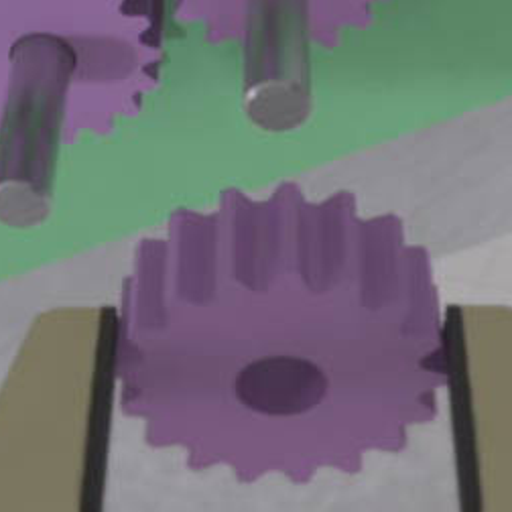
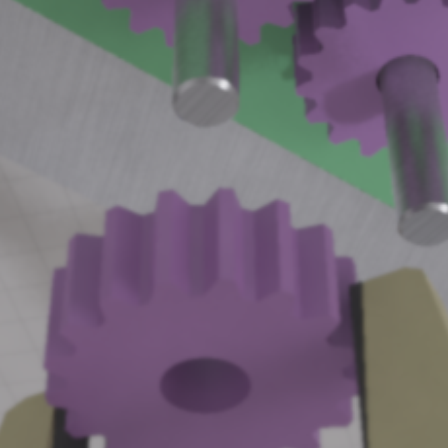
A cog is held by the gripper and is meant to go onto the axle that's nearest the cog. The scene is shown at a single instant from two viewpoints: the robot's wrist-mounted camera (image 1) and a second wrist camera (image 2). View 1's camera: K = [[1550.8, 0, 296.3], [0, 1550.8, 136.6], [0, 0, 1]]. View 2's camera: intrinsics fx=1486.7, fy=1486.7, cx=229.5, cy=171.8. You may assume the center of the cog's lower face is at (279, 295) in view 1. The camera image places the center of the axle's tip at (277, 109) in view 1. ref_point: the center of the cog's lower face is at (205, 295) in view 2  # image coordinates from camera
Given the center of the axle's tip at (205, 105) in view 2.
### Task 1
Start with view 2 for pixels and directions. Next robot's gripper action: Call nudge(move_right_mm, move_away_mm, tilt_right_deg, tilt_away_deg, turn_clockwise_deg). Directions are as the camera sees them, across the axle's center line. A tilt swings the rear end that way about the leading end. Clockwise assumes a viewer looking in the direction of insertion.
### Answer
nudge(-0.1, -0.2, 0, 0, 0)
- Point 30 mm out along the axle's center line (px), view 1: (280, 320)
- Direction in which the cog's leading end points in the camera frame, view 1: [-0.02, -0.67, 0.74]
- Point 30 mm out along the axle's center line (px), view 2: (204, 317)
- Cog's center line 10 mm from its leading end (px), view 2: (205, 378)
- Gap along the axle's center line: 27.0 mm
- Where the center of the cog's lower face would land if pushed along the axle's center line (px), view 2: (206, 106)
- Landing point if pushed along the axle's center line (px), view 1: (277, 108)
